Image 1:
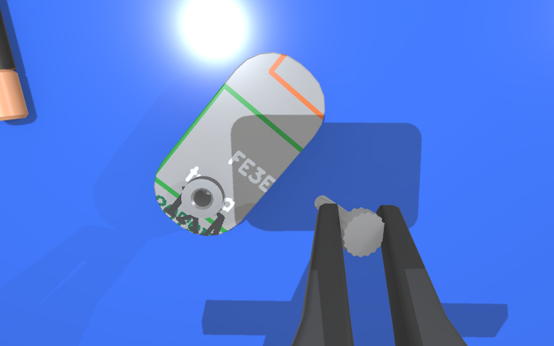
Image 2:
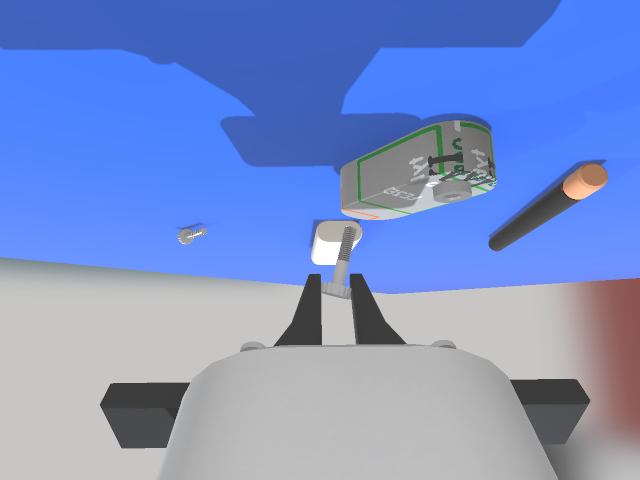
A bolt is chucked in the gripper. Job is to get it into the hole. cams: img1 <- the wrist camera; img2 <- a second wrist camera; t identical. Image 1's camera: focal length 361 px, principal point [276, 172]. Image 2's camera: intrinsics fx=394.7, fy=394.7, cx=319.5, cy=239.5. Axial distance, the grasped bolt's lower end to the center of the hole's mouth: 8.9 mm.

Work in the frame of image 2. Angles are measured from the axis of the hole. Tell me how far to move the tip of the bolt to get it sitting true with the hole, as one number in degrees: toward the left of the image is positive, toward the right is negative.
14°

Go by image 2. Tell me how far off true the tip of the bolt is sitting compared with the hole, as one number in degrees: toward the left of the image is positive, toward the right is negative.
-14°

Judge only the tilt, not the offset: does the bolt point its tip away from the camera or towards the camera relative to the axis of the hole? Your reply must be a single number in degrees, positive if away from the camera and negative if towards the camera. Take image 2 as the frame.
3

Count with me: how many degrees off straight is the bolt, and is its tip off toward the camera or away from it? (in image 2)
3 degrees, away from the camera.

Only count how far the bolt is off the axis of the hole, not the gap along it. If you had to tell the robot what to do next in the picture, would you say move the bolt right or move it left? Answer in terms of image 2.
I'd say move it right.

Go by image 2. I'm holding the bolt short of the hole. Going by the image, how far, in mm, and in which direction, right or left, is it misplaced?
31.6 mm, left
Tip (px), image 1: [321, 202]
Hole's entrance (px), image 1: [202, 199]
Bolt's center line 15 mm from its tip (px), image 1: [348, 223]
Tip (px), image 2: [350, 227]
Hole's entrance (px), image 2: [452, 197]
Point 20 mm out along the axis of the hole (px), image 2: [457, 260]
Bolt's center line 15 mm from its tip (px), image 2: [339, 273]
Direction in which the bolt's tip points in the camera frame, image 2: [0.24, -0.95, 0.21]
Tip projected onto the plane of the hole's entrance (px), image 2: [350, 200]
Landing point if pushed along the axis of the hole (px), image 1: [316, 193]
